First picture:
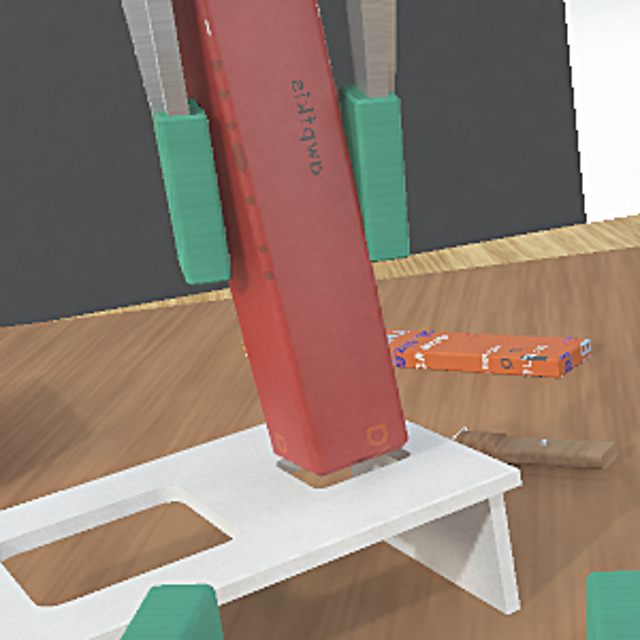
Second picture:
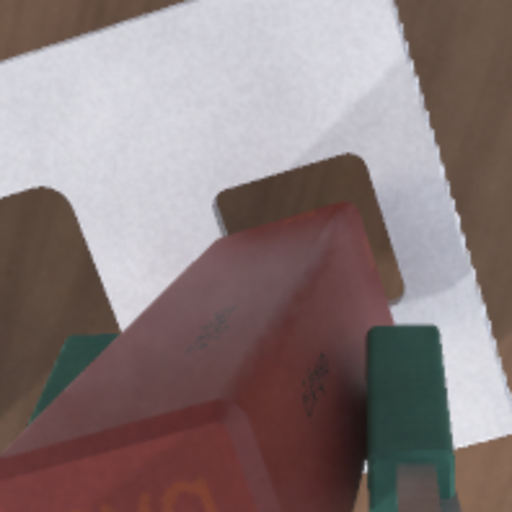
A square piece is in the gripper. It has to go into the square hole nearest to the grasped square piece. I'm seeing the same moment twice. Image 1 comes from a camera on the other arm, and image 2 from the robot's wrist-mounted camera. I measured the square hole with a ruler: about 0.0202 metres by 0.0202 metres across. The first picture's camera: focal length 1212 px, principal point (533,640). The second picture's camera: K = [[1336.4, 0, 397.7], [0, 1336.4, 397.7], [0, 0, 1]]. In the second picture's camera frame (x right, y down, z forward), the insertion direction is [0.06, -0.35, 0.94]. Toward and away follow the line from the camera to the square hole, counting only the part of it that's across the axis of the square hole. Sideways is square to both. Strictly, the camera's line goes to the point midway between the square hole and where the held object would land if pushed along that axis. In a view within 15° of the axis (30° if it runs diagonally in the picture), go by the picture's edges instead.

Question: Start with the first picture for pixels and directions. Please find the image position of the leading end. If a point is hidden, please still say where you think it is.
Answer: (342,452)
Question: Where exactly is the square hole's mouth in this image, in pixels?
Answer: (342,459)
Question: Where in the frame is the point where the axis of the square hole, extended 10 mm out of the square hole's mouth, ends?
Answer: (330,408)
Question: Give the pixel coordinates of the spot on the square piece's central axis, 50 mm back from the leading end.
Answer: (273,161)
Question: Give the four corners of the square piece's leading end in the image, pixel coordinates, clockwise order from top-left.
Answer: (280,457), (361,429), (405,446), (321,477)
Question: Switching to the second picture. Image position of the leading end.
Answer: (305,292)
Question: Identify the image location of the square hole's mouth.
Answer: (309,248)
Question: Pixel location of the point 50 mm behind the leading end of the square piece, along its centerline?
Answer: (230,423)
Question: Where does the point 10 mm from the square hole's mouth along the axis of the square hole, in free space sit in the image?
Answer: (299,268)
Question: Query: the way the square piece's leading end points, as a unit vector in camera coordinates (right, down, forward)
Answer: [0.07, -0.31, 0.95]
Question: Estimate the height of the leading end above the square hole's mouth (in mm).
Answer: 3.1 mm
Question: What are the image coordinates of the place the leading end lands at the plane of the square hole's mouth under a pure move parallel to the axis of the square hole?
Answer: (308,285)
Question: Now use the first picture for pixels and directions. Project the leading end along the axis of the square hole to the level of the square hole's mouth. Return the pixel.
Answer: (345,467)
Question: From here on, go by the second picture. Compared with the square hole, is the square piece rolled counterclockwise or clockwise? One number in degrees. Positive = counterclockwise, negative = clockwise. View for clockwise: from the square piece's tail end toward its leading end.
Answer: 0
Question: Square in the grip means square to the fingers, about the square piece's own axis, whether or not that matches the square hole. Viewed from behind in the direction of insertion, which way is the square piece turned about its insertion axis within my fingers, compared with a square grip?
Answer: Anticlockwise
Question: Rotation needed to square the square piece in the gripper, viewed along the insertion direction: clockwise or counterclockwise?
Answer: Clockwise
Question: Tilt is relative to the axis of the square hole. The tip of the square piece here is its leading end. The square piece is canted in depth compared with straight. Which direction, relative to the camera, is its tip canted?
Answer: Away from the camera
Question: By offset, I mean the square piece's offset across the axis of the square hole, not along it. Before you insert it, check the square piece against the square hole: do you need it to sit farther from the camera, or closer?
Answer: Closer
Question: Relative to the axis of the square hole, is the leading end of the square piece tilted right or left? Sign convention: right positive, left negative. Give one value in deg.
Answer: 2
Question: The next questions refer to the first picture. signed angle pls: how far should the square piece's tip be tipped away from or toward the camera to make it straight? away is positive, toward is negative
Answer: +2°
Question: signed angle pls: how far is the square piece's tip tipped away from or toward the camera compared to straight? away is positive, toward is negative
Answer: -2°
